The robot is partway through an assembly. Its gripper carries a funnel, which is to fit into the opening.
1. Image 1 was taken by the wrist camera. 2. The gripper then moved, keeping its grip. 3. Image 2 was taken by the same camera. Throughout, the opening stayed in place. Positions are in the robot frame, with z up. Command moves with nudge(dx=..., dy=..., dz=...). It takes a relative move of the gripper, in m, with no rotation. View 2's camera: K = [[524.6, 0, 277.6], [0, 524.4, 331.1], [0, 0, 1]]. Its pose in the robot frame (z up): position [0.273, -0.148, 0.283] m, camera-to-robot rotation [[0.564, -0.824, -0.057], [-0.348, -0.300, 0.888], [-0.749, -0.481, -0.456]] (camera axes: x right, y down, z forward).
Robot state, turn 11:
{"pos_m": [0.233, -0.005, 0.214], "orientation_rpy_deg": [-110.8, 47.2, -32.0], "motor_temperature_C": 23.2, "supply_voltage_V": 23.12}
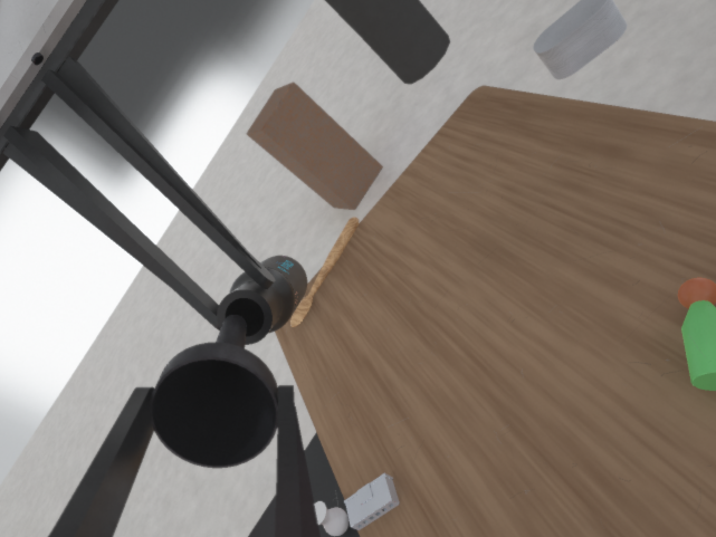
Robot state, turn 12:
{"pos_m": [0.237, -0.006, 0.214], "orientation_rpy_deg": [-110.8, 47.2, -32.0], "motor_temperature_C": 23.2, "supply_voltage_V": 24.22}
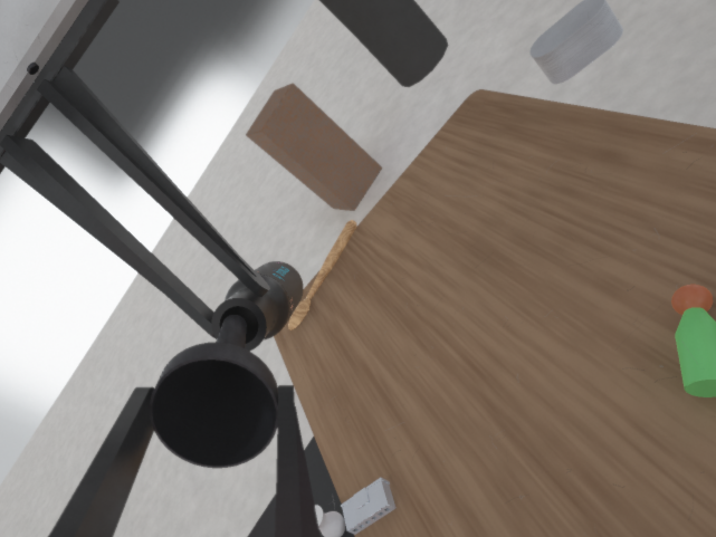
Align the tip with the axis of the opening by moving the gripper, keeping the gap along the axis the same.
nudge(dx=0.000, dy=-0.001, dz=-0.001)
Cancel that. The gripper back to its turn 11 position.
nudge(dx=-0.004, dy=0.001, dz=0.000)
